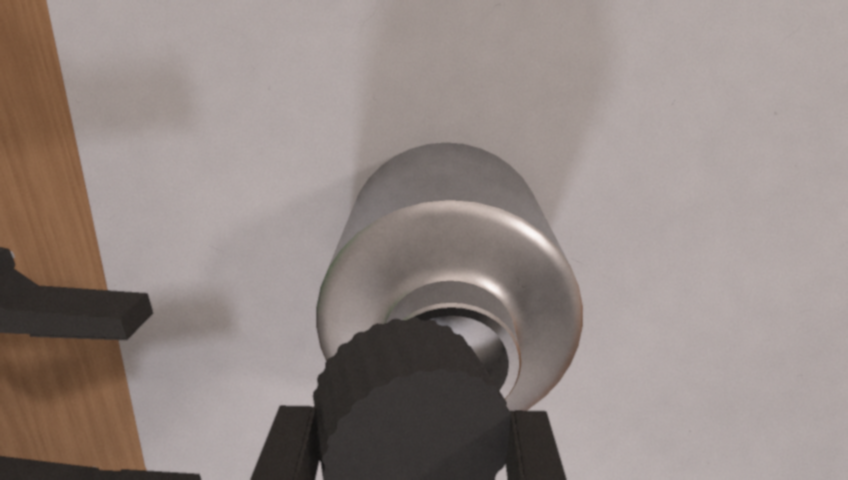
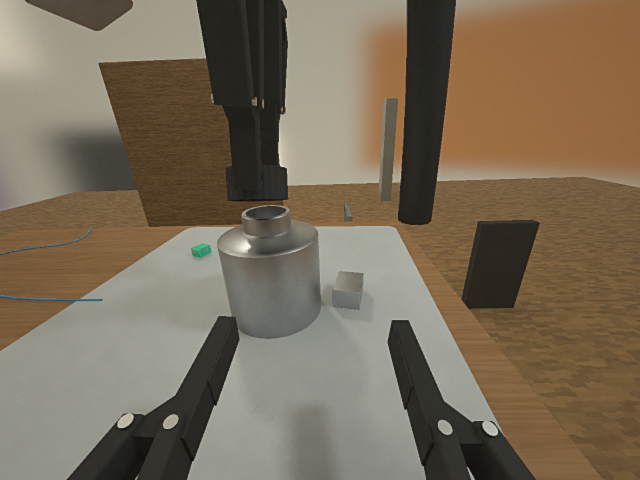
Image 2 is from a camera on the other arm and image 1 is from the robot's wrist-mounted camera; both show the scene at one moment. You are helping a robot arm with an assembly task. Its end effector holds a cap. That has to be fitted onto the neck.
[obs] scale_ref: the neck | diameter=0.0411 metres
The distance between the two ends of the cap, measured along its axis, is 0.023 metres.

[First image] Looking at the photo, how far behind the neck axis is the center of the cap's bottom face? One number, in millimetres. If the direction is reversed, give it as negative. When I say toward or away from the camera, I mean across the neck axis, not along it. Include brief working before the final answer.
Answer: The first image: leading end at (399, 393), neck at (450, 366)
The second image: leading end at (258, 200), neck at (266, 211)
Let g be the gap along the axis, d the offset away from the first image's camera, and s the offset to the right in the first image
s ≈ -14.1 mm
In the first image it looks 6.4 mm out along the axis: 0.58 g + 0.82 d + 0.06 s = 6.4
In the second image it looks 9.2 mm out along the axis: 0.96 g - 0.08 d + 0.27 s = 9.2
Solving: g = 13.5 mm, d = -0.7 mm
=> -0.7
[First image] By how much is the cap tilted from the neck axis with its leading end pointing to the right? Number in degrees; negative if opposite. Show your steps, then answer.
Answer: Leading end at (399, 393)
20 mm back along its center line: (418, 443)
If it were straight, that would be at (394, 446)
The difference has a component of 24.1 px to the right
At about 4.25 px/mm, that's 24.1 / 4.25 = 5.7 mm
Its back end leans asin(5.7 / 20) = 17° that way, so its leading end points to the left
=> -17
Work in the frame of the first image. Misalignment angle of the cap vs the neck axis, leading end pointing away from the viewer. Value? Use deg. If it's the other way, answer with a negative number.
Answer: 1
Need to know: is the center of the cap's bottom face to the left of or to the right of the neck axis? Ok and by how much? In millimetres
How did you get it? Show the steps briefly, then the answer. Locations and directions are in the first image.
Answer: Leading end at (399, 393), neck at (450, 366)
Gap along the axis ≈ 13.4 mm
Pushed straight on, it lands at (402, 363)
Its miss has a component of 48.9 px to the left
Scale that way ≈ 3.46 px/mm
Offset = 48.9 / 3.46 = 14.1 mm
=> 14.1 mm left
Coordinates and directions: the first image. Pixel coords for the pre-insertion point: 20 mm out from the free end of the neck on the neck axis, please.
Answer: (452, 412)
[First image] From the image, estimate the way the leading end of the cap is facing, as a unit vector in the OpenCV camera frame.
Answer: [-0.28, -0.37, 0.89]
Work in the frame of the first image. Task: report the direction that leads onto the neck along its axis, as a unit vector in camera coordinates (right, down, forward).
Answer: [0.01, -0.39, 0.92]
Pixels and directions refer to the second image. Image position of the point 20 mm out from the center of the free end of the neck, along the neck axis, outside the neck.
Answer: (263, 187)
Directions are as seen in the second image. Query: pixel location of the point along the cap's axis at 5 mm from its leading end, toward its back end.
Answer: (258, 193)
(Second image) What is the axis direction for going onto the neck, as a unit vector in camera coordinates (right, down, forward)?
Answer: [0.03, 0.92, 0.40]
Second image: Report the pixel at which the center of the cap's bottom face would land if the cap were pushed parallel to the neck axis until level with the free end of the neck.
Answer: (260, 216)
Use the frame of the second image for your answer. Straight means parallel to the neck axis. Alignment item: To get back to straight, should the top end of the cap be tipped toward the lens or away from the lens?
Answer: The top end should be tipped 16° toward the lens.
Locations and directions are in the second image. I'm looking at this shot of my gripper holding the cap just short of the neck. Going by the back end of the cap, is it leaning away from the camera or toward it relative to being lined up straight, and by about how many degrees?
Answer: Away from the camera, 16°
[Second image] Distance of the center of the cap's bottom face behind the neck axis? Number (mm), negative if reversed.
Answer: -13.3
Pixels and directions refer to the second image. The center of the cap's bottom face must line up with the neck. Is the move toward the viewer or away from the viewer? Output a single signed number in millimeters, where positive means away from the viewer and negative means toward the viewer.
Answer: 13.3
